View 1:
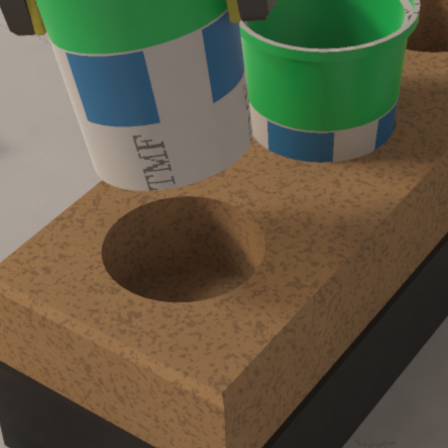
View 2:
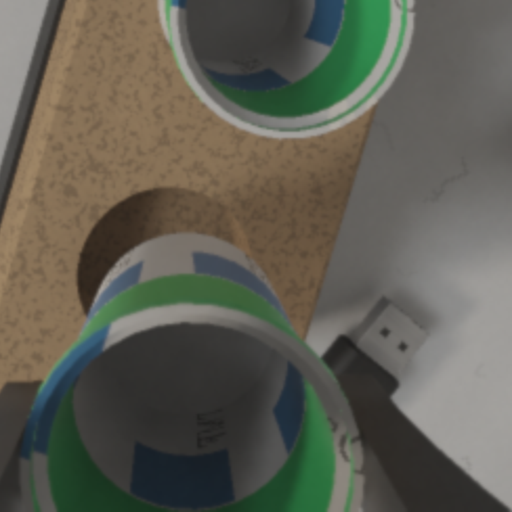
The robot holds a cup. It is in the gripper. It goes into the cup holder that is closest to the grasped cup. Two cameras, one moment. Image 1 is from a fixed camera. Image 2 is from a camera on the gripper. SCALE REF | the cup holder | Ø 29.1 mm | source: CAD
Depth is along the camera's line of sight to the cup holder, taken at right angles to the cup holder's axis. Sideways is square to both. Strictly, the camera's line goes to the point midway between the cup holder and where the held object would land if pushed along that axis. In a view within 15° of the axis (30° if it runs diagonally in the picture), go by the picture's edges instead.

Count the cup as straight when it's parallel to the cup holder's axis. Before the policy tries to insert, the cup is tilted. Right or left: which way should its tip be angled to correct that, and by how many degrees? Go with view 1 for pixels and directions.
Left, 8 degrees

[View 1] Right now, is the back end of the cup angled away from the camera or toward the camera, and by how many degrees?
Away from the camera, 7 degrees

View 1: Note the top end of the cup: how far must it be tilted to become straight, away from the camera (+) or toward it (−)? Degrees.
-7°
